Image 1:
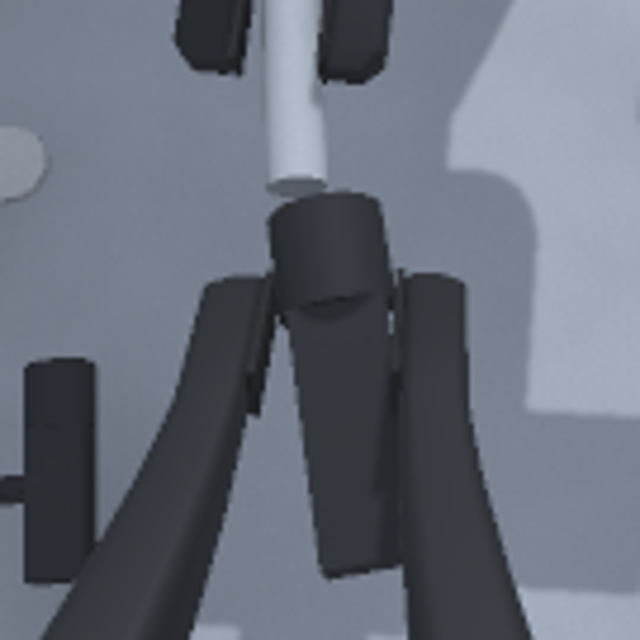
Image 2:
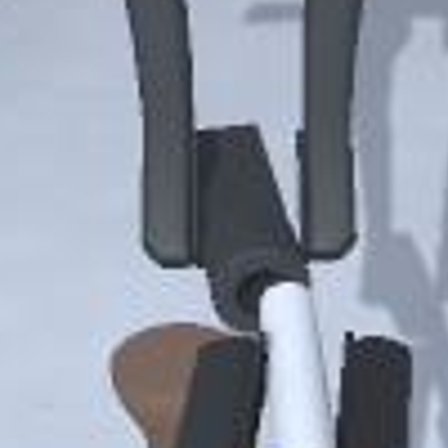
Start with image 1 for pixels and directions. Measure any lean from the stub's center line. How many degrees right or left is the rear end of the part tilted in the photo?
5° right.
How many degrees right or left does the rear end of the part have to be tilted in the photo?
5° left.
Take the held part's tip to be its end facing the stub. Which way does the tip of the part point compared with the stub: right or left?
Left
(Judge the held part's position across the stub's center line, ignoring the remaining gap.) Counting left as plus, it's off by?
-2.5 mm
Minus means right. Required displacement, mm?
2.5 mm
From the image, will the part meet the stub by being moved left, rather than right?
Yes
